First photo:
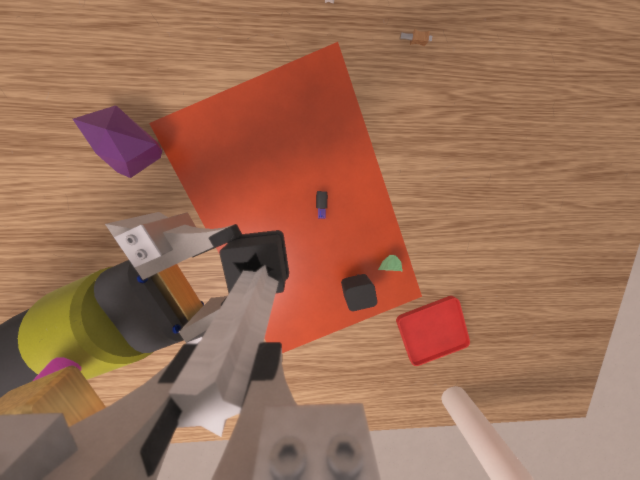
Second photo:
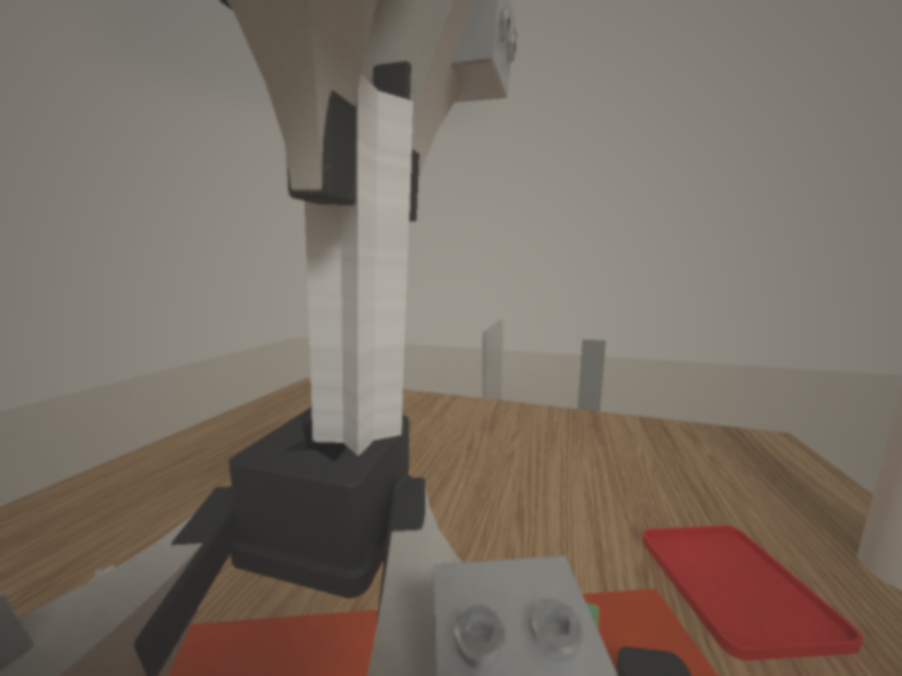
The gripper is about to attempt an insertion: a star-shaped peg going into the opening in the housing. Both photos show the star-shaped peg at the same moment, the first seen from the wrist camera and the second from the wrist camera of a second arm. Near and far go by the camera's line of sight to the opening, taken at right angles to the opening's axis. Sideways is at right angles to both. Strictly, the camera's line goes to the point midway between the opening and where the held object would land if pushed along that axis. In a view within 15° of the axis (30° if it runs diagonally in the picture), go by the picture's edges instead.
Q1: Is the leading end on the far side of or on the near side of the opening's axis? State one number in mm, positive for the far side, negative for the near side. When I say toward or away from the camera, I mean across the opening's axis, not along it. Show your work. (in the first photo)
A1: The first photo: leading end at (259, 281), opening at (252, 271)
The second photo: leading end at (358, 430), opening at (331, 435)
Let g be the gap along the axis, d the offset away from the first photo's camera, and s the offset to the right in the first photo
s ≈ 5.2 mm
In the first photo it looks 2.8 mm out along the axis: 0.43 g + 0.9 d - 0.04 s = 2.8
In the second photo it looks 0.2 mm out along the axis: 0.88 g - 0.43 d + 0.19 s = 0.2
Solving: g = 0.6 mm, d = 3.1 mm
Answer: 3.1
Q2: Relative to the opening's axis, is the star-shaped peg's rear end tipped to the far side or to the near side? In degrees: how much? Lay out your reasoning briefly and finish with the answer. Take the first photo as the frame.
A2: If it were straight, the star-shaped peg would be seen about 27° from end-on
It's seen about 30° from end-on
Its rear end leans 30 - 27 = 3° to the far side, so its leading end points to the near side
Answer: Far side, 3°
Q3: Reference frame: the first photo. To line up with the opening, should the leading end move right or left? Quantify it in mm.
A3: Left, 5.2 mm
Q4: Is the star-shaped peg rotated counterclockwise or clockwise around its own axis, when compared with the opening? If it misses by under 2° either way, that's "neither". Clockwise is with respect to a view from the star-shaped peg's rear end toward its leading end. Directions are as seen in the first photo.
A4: Clockwise
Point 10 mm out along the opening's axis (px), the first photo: (248, 280)
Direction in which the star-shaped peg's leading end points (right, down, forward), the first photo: [-0.05, -0.30, 0.95]
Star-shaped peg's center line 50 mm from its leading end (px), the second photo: (358, 200)
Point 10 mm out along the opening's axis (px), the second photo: (329, 393)
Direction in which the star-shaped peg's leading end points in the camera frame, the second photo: [-0.07, 0.97, 0.24]
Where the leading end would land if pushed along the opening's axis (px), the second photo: (358, 432)
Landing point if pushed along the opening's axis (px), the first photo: (259, 280)
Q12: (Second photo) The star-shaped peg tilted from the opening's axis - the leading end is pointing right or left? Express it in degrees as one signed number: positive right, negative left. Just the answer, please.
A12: -1
